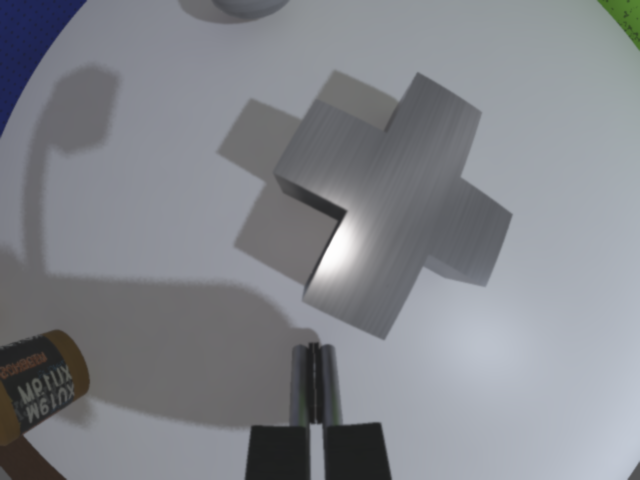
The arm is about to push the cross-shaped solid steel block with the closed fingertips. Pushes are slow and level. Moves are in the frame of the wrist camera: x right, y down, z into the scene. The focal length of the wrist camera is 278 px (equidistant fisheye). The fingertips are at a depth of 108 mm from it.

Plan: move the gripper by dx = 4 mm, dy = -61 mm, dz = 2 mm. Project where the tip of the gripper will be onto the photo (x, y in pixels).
(323, 204)

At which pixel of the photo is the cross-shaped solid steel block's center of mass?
(394, 200)

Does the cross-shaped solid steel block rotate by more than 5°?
Yes.

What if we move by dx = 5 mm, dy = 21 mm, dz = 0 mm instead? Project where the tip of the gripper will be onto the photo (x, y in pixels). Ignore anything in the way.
(325, 396)
